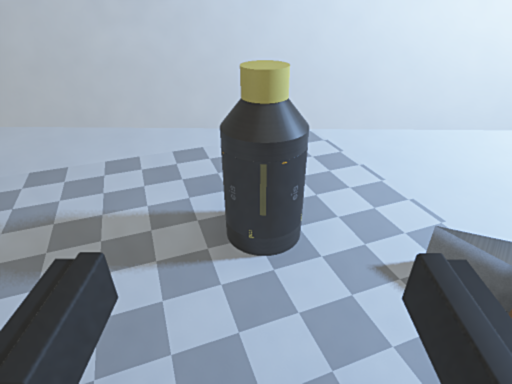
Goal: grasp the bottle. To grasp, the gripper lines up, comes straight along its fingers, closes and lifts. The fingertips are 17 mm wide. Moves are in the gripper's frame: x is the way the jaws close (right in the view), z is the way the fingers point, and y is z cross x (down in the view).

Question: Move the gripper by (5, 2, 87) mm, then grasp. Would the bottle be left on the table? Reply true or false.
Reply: true

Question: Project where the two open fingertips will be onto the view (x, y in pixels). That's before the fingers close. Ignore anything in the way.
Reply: (186, 156) and (352, 156)

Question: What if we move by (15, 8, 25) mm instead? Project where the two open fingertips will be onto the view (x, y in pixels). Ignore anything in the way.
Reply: (183, 242) and (418, 242)

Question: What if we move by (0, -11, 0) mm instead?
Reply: (103, 249) and (416, 250)

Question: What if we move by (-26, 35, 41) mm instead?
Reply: (109, 263) and (299, 264)

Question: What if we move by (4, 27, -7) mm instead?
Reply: (136, 350) and (407, 351)

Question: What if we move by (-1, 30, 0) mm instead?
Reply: (129, 337) and (383, 338)
